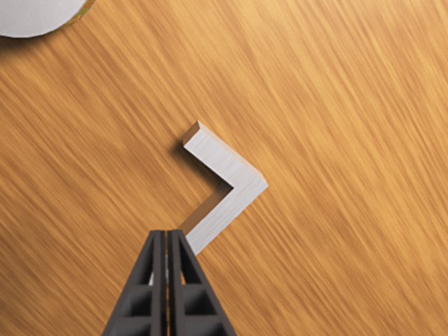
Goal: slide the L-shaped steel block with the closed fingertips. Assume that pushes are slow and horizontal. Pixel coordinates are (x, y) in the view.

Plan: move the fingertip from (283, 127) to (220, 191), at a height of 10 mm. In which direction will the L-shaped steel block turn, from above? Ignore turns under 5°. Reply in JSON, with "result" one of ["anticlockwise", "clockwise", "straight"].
{"result": "straight"}
